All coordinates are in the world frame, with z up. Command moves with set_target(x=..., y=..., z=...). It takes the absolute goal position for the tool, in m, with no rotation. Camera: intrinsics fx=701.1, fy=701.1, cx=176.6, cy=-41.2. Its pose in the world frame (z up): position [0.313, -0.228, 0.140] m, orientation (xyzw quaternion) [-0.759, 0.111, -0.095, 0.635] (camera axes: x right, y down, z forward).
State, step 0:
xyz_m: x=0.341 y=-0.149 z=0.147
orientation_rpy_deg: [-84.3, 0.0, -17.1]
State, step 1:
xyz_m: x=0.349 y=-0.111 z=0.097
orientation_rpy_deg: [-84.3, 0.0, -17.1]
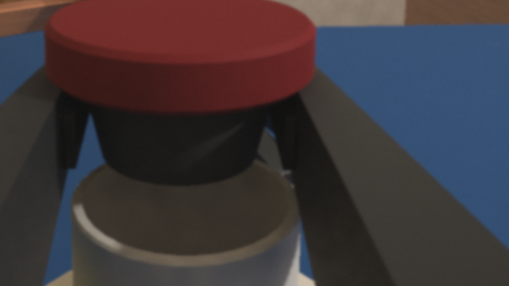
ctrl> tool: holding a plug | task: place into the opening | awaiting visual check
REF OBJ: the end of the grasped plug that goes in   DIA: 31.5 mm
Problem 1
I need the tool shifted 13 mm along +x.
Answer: set_target(x=0.362, y=-0.111, z=0.097)
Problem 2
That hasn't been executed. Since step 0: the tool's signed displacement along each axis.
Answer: x=0.008 y=0.038 z=-0.050
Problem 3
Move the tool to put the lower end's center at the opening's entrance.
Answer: set_target(x=0.347, y=-0.121, z=0.094)
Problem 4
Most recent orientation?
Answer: [-84.3, 0.0, -17.1]
